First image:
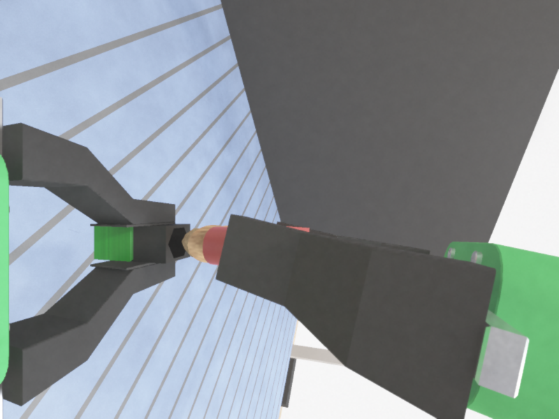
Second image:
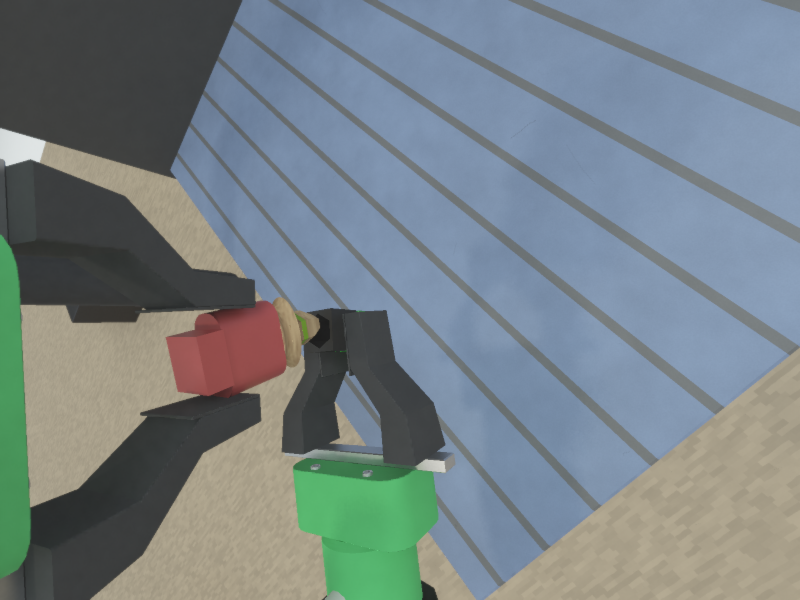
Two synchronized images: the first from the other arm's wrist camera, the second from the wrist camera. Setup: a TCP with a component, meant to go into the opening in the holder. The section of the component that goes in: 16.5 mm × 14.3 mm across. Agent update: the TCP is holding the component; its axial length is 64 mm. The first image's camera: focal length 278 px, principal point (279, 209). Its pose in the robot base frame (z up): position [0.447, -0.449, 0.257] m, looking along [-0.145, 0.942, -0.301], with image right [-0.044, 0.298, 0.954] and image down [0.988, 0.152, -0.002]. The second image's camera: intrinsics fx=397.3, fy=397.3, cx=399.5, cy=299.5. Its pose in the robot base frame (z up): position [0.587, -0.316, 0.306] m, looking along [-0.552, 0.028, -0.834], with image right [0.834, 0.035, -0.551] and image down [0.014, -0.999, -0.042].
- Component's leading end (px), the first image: (188, 241)
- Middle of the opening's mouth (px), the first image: (179, 242)
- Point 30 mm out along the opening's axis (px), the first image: (232, 244)
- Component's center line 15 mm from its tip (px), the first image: (209, 243)
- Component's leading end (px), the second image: (313, 323)
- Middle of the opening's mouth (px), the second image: (318, 330)
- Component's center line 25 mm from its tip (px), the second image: (273, 336)
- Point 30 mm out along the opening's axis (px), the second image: (268, 330)
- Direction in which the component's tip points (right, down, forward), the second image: [0.51, -0.18, 0.84]
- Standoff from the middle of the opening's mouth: 3.0 mm
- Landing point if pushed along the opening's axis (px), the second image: (318, 323)
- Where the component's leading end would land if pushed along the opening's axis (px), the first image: (183, 241)
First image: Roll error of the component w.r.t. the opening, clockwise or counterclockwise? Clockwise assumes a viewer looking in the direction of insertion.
Clockwise
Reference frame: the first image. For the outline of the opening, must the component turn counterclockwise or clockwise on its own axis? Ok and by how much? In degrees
5° counterclockwise
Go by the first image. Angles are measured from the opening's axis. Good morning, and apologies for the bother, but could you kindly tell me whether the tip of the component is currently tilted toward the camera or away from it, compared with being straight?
Away
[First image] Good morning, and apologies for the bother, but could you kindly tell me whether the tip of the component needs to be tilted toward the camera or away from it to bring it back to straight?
Toward
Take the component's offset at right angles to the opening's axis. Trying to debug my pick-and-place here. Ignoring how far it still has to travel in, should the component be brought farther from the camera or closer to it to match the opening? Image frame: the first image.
Closer
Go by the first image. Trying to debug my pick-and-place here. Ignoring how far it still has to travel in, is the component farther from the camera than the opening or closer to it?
Farther
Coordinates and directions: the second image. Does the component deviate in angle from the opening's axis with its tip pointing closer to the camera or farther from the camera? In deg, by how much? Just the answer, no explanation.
2° farther
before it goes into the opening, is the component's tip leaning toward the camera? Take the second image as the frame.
no
